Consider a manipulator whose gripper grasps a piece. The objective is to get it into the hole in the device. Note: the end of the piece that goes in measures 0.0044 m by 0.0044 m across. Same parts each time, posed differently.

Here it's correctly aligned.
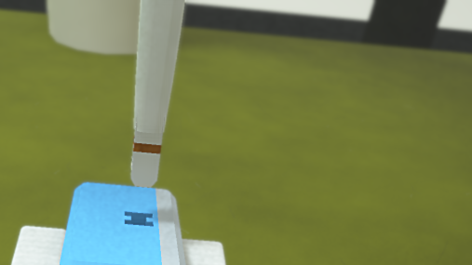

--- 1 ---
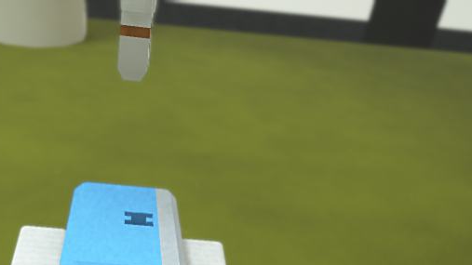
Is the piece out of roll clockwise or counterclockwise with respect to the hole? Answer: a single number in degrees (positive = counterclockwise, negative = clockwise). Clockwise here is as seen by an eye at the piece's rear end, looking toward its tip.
-6

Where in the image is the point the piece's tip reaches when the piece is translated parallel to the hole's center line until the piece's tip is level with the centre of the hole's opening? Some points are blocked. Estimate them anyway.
(120, 217)

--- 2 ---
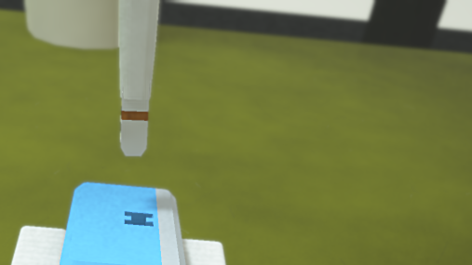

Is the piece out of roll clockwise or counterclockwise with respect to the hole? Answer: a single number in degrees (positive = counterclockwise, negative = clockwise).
2

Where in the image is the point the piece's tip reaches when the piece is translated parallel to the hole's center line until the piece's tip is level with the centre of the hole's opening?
(127, 207)

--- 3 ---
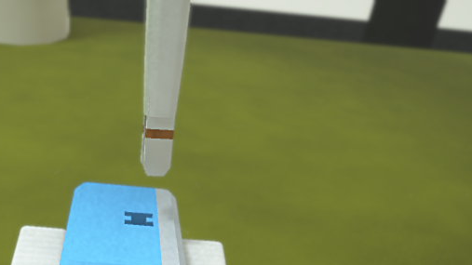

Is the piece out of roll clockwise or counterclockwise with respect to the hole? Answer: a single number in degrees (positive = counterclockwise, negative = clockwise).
6

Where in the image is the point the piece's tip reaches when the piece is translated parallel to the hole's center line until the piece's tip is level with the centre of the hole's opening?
(149, 219)
